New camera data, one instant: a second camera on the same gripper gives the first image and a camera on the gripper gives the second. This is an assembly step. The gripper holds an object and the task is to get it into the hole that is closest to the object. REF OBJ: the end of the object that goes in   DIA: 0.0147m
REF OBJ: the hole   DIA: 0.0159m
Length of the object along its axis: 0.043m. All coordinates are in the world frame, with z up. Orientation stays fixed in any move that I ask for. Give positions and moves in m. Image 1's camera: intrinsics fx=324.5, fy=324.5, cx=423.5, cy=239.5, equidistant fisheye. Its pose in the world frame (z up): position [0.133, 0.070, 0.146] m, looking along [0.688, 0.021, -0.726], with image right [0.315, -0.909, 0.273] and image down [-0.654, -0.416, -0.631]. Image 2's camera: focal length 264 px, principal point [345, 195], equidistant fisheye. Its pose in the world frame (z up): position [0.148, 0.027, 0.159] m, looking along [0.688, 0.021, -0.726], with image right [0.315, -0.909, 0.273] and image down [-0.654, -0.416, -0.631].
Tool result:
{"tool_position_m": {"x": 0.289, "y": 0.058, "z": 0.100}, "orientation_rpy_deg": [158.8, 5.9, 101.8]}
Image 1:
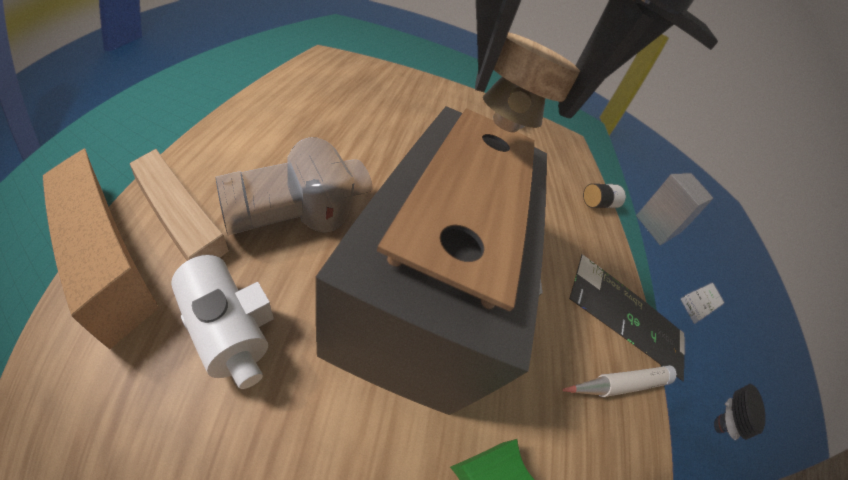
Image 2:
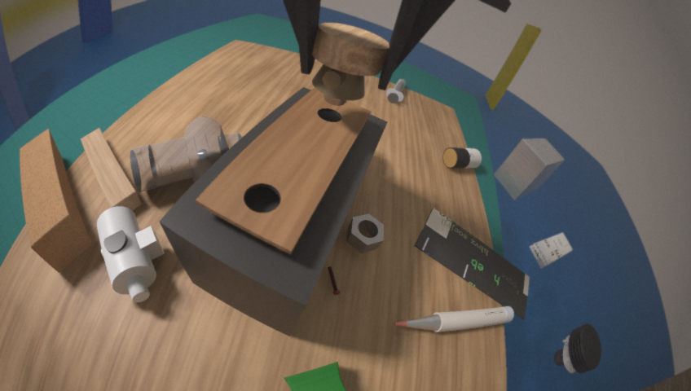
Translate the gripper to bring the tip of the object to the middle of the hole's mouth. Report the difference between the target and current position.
{"x": 0.000, "y": 0.000, "z": -0.011}

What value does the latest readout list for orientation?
[158.8, 5.9, 101.8]

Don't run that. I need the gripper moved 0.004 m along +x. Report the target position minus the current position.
{"x": 0.004, "y": 0.000, "z": 0.000}
